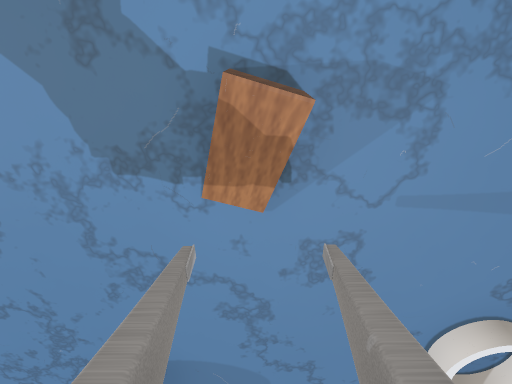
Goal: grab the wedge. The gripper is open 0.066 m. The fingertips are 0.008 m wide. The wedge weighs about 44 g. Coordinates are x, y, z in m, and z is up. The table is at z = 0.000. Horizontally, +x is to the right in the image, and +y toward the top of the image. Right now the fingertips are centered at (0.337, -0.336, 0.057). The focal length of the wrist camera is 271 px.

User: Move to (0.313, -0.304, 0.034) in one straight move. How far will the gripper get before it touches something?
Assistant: All the way

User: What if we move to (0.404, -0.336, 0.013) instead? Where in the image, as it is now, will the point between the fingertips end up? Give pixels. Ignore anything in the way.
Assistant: (360, 207)

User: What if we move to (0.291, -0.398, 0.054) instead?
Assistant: (185, 324)
